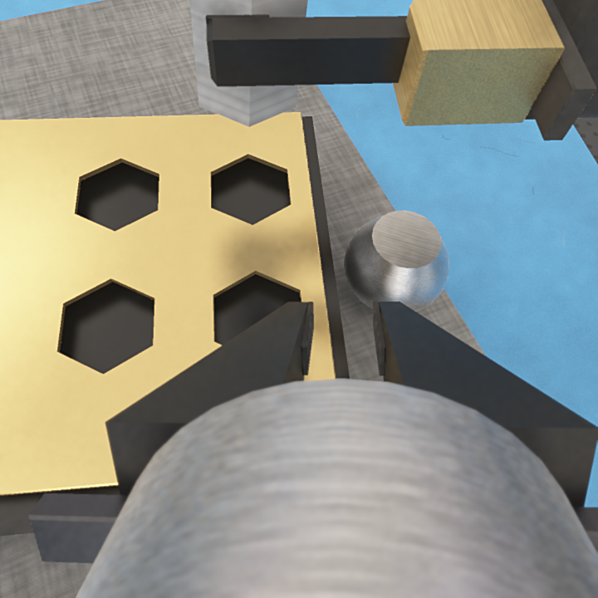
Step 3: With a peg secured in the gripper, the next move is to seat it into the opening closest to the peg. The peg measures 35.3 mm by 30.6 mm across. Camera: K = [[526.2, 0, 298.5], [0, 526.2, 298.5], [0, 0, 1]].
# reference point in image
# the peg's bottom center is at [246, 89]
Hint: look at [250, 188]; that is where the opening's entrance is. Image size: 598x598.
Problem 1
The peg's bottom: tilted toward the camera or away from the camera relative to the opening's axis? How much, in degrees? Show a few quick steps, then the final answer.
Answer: Bottom at [246, 89]
20 mm back along its center line: [247, 33]
If it were straight, that would be at [244, 33]
The difference has a component of 0.2 px away from the camera
At about 2.23 px/mm, that's 0.2 / 2.23 = 0.1 mm
Its top leans asin(0.1 / 20) = 0° that way
Final answer: 0°

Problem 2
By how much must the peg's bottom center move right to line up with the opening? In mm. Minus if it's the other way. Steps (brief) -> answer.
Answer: Bottom at [246, 89], opening at [250, 188]
Gap along the axis ≈ 50.1 mm
Pushed straight in, it lands at [251, 188]
Its miss has a component of 0.6 px right
Scale that way ≈ 2.44 px/mm
Offset = 0.6 / 2.44 = 0.2 mm
Final answer: -0.2

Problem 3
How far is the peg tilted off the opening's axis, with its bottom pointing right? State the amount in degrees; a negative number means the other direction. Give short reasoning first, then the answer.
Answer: Bottom at [246, 89]
20 mm back along its center line: [247, 33]
If it were straight, that would be at [244, 33]
The difference has a component of 3.1 px right
At about 3.42 px/mm, that's 3.1 / 3.42 = 0.9 mm
Its top leans asin(0.9 / 20) = 3° that way, so its bottom points left
Final answer: -3

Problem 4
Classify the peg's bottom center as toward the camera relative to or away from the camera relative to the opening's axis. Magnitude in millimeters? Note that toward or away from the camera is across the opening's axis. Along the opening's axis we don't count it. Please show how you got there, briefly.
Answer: Bottom at [246, 89], opening at [250, 188]
Gap along the axis ≈ 50.1 mm
Pushed straight in, it lands at [251, 188]
Its miss has a component of 0.4 px toward the camera
Scale that way ≈ 1.92 px/mm
Offset = 0.4 / 1.92 = 0.2 mm
Final answer: 0.2 mm toward
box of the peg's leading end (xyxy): [201, 56, 292, 124]
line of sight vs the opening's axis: 39°
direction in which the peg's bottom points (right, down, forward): [-0.10, 0.47, 0.88]
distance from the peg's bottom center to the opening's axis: 0.4 mm
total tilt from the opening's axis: 3°
